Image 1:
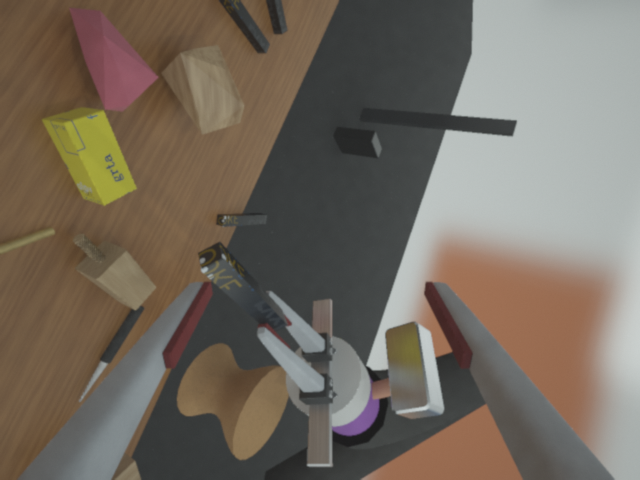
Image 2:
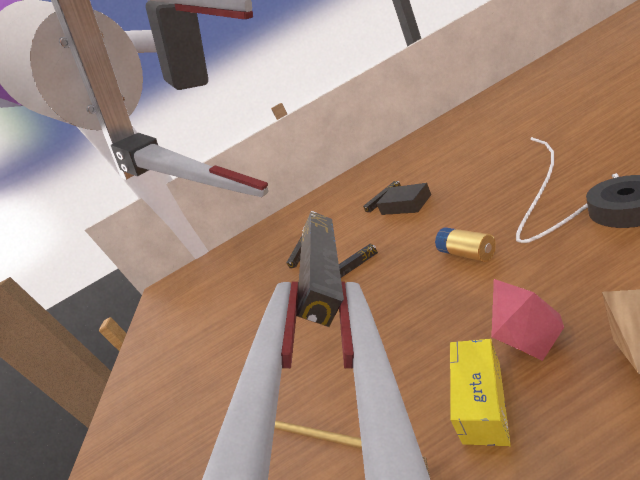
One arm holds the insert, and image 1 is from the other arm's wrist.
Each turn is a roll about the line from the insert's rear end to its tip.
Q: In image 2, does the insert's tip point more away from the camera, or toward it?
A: Away
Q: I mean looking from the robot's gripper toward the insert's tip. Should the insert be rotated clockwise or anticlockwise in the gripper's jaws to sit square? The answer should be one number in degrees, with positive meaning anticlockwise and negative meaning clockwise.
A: 23
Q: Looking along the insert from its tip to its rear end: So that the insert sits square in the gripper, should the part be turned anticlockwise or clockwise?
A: Clockwise
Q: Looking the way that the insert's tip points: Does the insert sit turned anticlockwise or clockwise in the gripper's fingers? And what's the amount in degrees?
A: Clockwise, 23°
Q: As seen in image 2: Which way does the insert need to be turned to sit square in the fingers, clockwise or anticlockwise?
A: Anticlockwise
